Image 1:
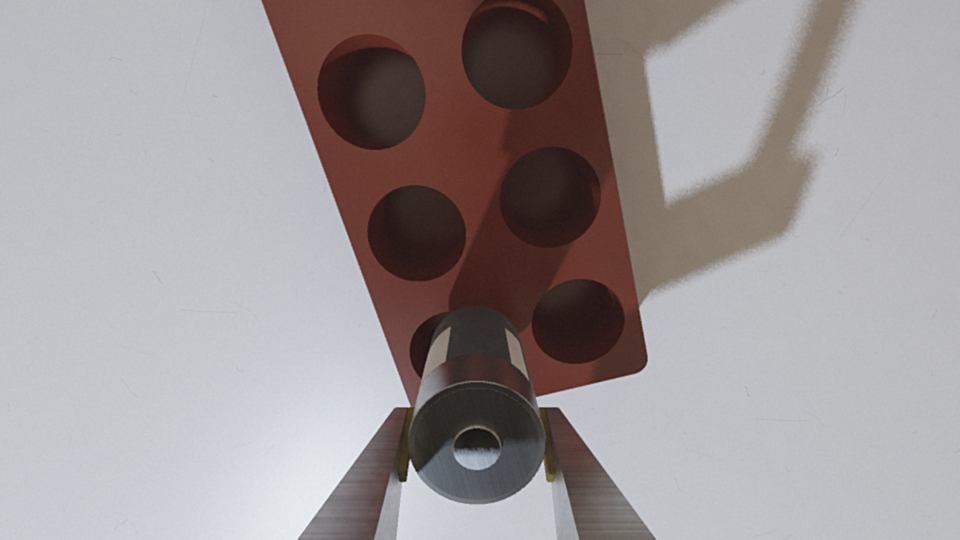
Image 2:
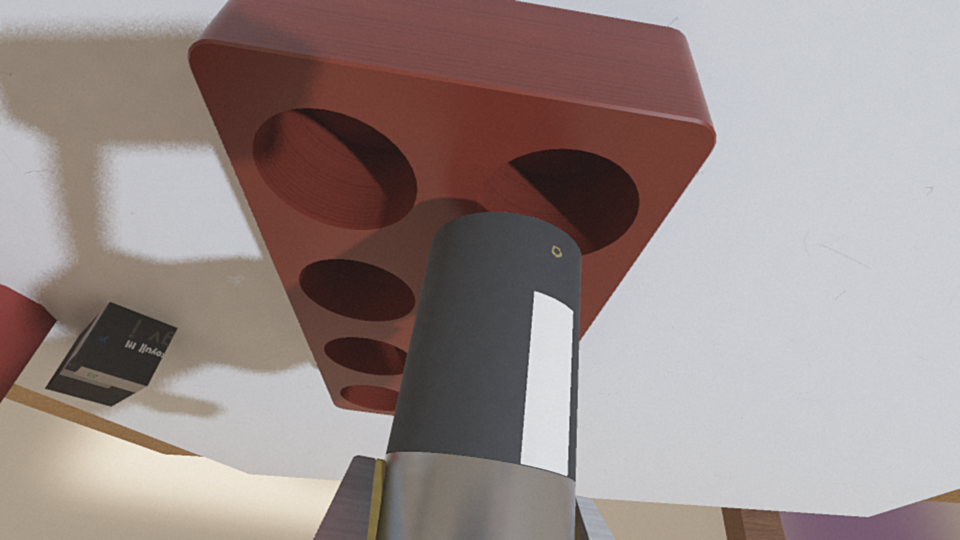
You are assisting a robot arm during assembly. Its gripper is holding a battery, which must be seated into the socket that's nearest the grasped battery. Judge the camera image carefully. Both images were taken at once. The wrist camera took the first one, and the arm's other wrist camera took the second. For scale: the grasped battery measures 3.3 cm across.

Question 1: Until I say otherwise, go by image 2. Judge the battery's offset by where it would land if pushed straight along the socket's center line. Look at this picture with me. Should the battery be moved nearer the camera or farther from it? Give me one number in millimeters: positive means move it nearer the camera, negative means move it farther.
+3.0 mm

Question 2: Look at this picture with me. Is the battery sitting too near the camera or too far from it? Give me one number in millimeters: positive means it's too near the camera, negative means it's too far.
-3.0 mm

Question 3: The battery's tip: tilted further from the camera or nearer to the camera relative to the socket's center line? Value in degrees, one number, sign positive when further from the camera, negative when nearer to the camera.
-5

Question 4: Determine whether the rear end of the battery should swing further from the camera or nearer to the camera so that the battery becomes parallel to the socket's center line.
nearer

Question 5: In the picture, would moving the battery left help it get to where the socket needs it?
No

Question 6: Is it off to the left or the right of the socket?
left

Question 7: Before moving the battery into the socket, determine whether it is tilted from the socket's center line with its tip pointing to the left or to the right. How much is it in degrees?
right, 3 deg

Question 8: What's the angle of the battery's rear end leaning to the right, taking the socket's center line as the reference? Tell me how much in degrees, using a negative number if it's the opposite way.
-3
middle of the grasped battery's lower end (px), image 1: (476, 349)
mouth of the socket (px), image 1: (454, 353)
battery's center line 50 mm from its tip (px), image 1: (476, 421)
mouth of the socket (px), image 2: (556, 211)
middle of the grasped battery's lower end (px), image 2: (505, 256)
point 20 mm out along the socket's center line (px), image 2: (556, 285)
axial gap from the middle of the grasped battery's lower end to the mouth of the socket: 11.0 mm
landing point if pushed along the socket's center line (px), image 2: (507, 218)
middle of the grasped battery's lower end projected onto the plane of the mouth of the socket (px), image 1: (476, 335)
